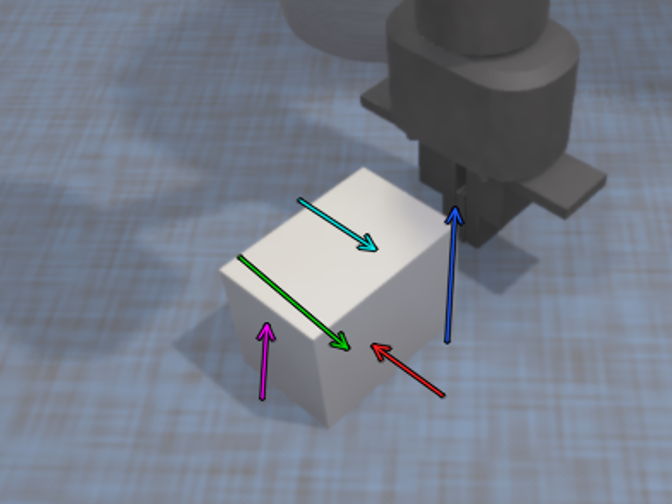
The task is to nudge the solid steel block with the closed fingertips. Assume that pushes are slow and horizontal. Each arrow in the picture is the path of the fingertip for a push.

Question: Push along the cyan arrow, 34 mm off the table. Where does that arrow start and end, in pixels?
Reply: From (299, 200) to (374, 249)

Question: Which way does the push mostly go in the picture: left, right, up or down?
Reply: right

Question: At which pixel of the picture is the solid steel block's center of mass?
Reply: (346, 295)

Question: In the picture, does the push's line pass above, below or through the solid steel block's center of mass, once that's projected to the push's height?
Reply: Above it

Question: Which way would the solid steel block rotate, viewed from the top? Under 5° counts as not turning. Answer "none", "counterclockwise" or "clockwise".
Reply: clockwise
